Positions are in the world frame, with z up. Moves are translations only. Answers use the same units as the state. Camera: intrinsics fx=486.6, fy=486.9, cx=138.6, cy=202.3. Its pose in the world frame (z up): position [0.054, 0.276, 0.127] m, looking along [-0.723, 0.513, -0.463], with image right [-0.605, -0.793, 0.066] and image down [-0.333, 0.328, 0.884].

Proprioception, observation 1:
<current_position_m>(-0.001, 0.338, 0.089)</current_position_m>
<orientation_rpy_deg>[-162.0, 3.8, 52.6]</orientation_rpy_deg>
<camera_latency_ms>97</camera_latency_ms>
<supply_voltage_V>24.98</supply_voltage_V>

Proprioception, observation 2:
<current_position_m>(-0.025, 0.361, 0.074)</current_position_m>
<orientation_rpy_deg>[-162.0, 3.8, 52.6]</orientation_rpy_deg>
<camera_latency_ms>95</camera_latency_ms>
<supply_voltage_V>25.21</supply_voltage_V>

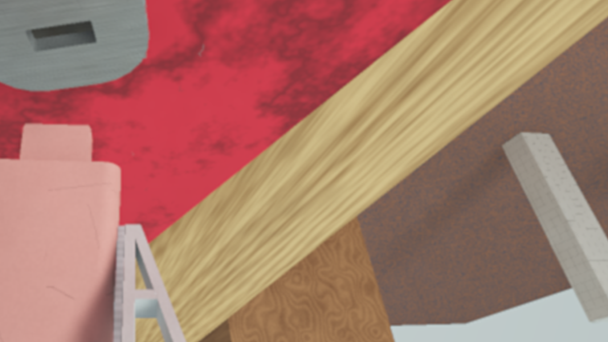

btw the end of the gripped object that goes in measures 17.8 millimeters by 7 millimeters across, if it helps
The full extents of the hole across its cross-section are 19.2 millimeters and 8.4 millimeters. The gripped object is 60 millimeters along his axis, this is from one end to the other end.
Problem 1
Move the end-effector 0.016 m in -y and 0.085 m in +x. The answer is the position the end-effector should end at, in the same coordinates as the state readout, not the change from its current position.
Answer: (0.060, 0.345, 0.074)
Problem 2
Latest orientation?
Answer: [-162.0, 3.8, 52.6]
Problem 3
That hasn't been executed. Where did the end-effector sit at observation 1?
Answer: (-0.001, 0.338, 0.089)
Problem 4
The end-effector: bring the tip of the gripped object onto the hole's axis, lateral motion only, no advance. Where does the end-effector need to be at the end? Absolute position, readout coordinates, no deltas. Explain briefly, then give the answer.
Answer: Now at (-0.025, 0.361, 0.074)
Move by (0.004, -0.005, 0.000)
x: -0.025 + 0.004 = -0.021
y: 0.361 - 0.005 = 0.356
z: 0.074 + 0.000 = 0.074
=> (-0.021, 0.356, 0.074)
